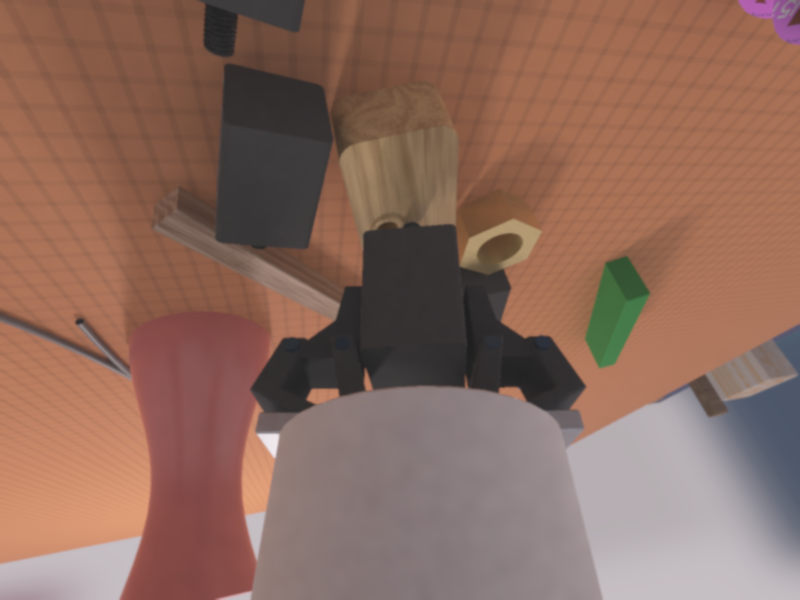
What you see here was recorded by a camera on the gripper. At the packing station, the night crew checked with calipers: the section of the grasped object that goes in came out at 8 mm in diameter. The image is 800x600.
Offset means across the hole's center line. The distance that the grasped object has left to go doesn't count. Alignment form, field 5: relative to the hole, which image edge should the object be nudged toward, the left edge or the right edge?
Left edge
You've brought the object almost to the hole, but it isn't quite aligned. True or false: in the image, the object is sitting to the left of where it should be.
False
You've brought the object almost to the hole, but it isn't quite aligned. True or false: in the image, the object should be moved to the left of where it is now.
True
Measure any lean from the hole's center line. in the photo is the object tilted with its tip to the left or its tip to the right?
right
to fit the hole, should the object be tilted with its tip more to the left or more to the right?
left
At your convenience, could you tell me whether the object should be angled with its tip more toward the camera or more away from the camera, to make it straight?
Toward
